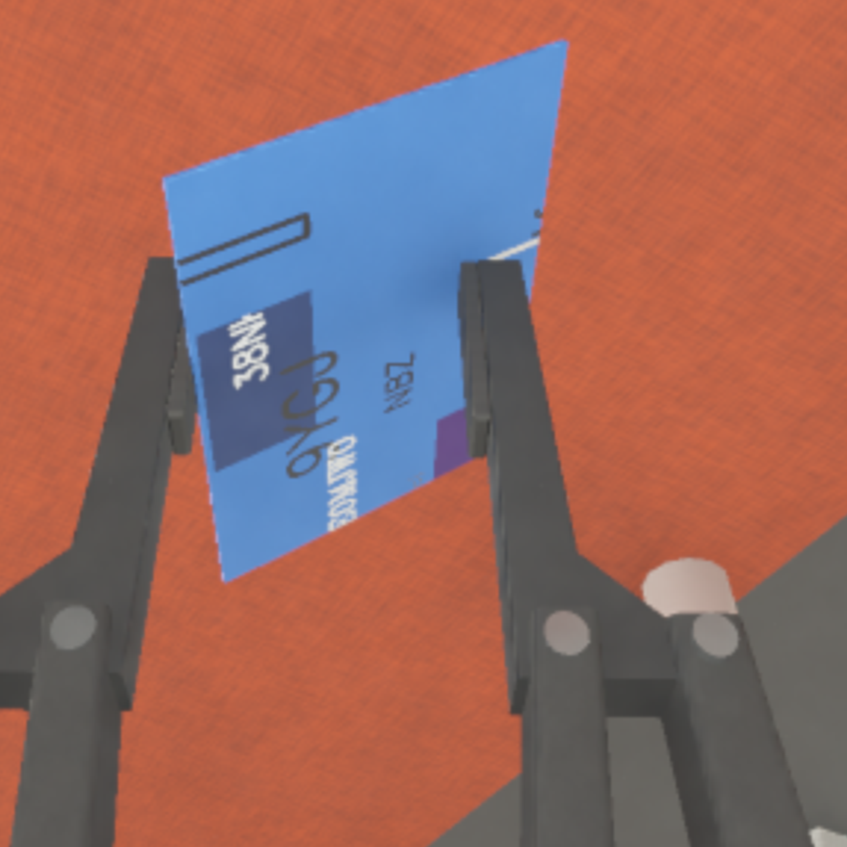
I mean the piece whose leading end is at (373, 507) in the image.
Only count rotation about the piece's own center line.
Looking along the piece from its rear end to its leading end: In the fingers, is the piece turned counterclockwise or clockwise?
Counterclockwise
